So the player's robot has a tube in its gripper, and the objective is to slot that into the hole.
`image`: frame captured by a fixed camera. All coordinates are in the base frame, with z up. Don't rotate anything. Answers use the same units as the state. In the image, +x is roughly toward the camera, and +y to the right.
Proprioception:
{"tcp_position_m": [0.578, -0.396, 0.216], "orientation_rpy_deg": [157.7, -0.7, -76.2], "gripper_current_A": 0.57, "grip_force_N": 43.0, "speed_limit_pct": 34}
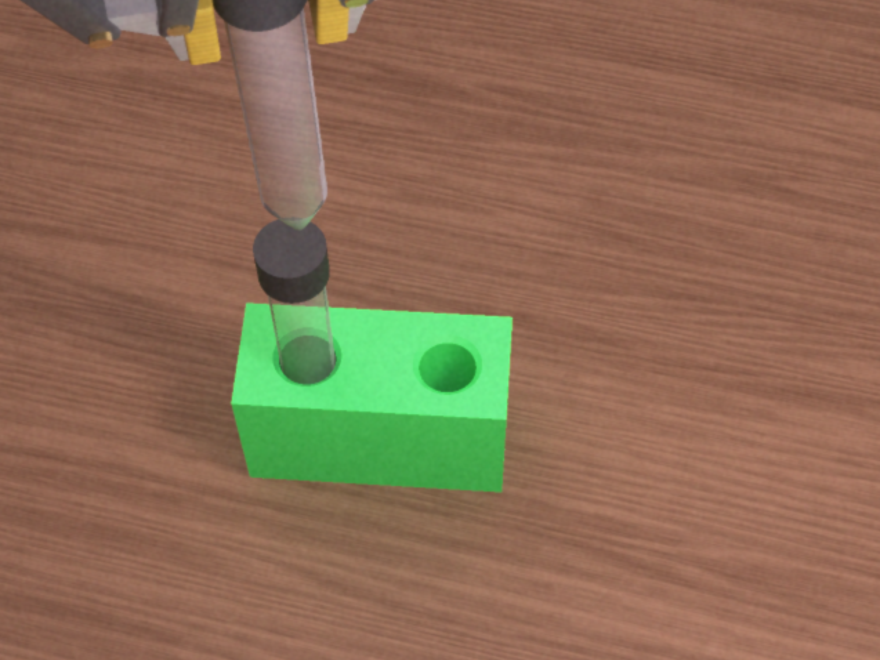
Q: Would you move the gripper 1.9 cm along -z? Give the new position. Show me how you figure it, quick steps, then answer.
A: Now at [0.578, -0.396, 0.216]
Move by [0.000, 0.000, -0.019]
x: 0.578 + 0.000 = 0.578
y: -0.396 + 0.000 = -0.396
z: 0.216 - 0.019 = 0.197
So: [0.578, -0.396, 0.197]
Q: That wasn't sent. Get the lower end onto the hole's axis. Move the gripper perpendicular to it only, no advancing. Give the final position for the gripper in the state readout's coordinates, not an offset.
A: [0.570, -0.358, 0.216]
